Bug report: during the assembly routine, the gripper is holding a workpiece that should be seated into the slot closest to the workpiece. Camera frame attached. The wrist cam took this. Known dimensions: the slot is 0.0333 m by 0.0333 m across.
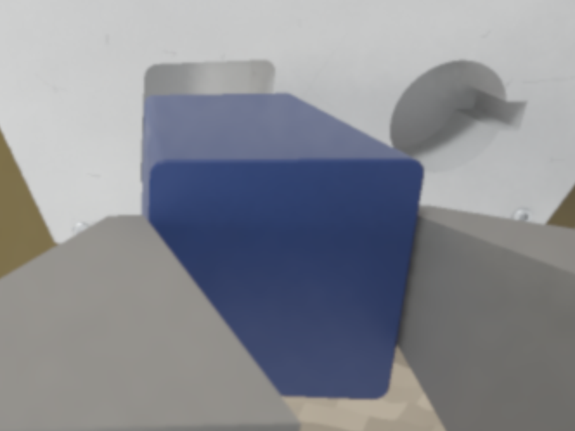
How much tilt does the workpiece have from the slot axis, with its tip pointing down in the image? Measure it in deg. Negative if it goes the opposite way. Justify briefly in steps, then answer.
Tip at (214, 167)
50 mm back along its center line: (245, 230)
If it were straight, that would be at (284, 268)
The difference has a component of 37.0 px up in the image
At about 6.12 px/mm, that's 37.0 / 6.12 = 6.0 mm
Its back end leans asin(6.0 / 50) = 7° that way, so its tip points down in the image
Final answer: 7

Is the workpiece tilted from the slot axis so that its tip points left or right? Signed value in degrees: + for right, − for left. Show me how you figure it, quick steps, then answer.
Tip at (214, 167)
50 mm back along its center line: (245, 230)
If it were straight, that would be at (284, 268)
The difference has a component of 43.4 px left
At about 6.61 px/mm, that's 43.4 / 6.61 = 6.6 mm
Its back end leans asin(6.6 / 50) = 8° that way, so its tip points right
Final answer: 8

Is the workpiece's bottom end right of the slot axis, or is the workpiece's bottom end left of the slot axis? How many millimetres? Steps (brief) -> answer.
Tip at (214, 167), slot at (205, 127)
Gap along the axis ≈ 42.8 mm
Pushed straight in, it lands at (179, 116)
Its miss has a component of 27.4 px left
Scale that way ≈ 3.82 px/mm
Offset = 27.4 / 3.82 = 7.2 mm
Final answer: 7.2 mm left

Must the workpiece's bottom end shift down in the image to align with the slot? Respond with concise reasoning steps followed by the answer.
Tip at (214, 167), slot at (205, 127)
Gap along the axis ≈ 42.8 mm
Pushed straight in, it lands at (179, 116)
Its miss has a component of 10.5 px up in the image
Scale that way ≈ 3.82 px/mm
Offset = 10.5 / 3.82 = 2.7 mm
Final answer: Yes
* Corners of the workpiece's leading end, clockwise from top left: (144, 95), (295, 92), (281, 236), (140, 235)
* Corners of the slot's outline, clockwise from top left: (144, 64), (277, 59), (262, 185), (139, 189)
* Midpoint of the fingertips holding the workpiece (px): (259, 256)
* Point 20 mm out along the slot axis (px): (222, 149)
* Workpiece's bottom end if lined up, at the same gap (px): (246, 180)
